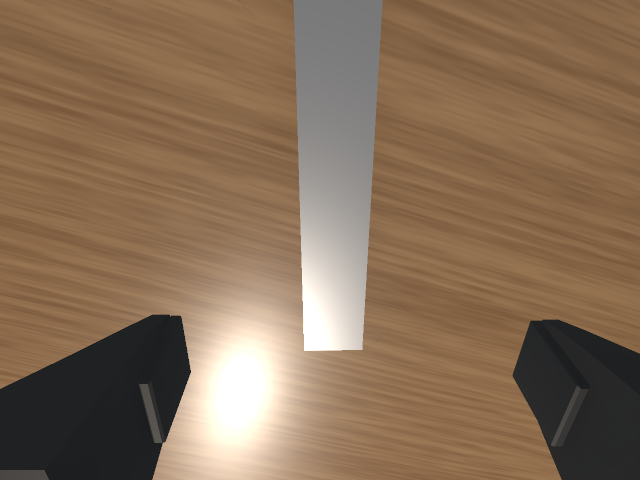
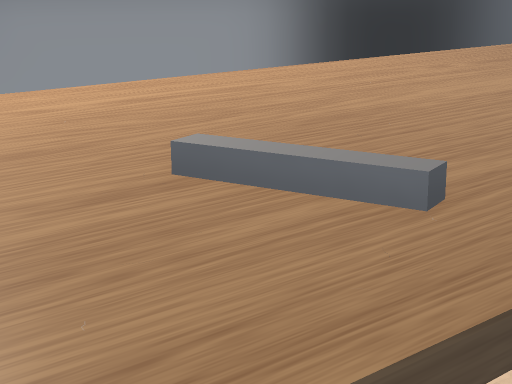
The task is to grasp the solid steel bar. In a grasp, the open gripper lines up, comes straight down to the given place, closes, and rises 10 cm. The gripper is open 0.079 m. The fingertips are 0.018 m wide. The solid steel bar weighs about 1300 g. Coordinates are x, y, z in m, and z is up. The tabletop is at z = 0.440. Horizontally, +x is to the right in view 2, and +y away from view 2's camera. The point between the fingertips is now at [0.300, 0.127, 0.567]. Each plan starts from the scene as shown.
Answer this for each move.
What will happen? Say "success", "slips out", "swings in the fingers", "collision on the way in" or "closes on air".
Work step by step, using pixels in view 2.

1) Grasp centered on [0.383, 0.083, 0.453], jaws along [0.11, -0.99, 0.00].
Open fingertips: [415, 168] and [456, 198]
Their height above the table: 0.013 m
Way in: clear.
The fingers overlap it by 0.012 m from their tips.
They meet a corner or a slope.
That's too steep for friction to hold.
Answer: slips out

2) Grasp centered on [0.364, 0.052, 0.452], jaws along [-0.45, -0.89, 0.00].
Open fingertips: [392, 213] and [429, 181]
Their height above the table: 0.012 m
Way in: a finger hits the solid steel bar at [443, 163].
Answer: collision on the way in
